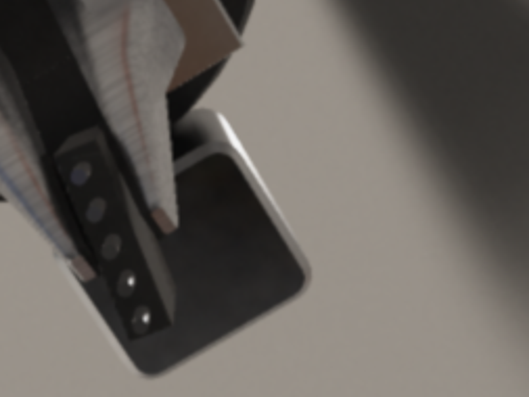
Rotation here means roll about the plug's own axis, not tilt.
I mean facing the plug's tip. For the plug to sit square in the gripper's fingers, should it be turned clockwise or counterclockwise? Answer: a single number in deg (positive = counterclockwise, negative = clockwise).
9
